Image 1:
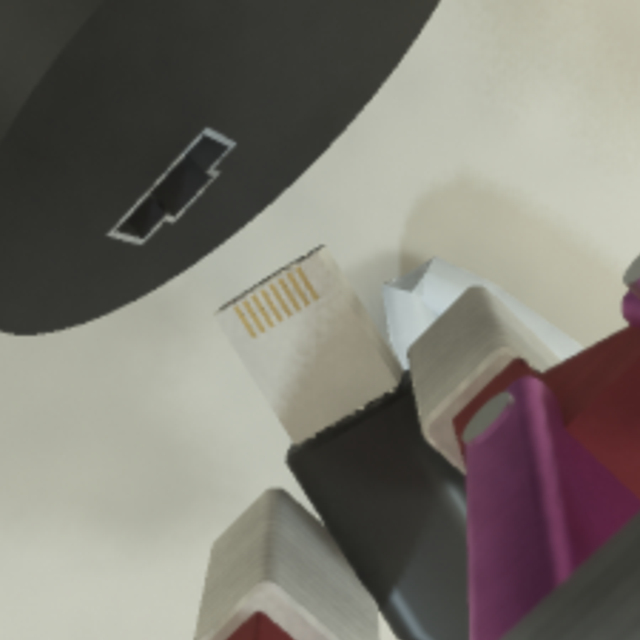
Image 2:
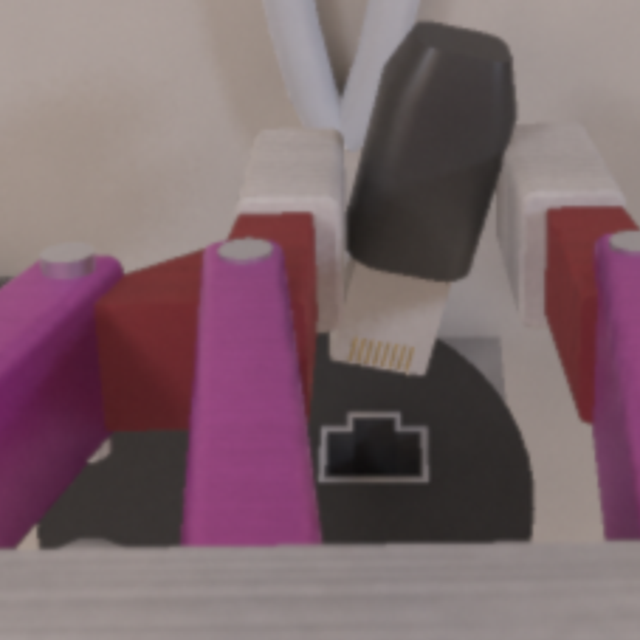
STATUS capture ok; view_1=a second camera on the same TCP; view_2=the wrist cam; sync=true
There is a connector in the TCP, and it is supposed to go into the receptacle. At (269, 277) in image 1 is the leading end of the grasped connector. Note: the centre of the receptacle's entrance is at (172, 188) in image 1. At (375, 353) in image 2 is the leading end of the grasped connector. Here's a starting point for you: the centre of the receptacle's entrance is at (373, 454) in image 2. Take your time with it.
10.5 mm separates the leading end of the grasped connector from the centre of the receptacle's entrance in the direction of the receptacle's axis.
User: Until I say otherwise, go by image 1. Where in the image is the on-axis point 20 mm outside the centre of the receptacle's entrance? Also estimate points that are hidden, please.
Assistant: (318, 342)
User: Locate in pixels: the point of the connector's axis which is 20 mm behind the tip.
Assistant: (378, 453)
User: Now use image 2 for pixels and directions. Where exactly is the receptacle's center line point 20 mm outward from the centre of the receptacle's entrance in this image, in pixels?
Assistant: (370, 346)
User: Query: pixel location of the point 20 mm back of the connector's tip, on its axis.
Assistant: (415, 213)
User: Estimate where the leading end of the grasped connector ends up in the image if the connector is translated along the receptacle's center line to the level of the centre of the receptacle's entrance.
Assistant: (377, 407)
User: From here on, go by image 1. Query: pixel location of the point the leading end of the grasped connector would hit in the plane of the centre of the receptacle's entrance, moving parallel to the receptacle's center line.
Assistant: (196, 201)
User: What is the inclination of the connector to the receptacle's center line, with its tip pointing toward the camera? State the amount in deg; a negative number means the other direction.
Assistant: 17
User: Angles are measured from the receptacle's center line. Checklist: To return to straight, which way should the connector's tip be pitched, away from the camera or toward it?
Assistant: The tip should be pitched 17° away from the camera.
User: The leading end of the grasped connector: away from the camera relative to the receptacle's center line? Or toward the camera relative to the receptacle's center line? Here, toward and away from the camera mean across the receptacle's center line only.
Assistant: Away
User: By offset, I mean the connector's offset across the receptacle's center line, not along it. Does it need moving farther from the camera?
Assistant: No.
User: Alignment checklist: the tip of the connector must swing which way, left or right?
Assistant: left
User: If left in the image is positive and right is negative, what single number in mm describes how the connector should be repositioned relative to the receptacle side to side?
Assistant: +0.8 mm
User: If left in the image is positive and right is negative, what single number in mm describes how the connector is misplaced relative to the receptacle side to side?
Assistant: -0.8 mm
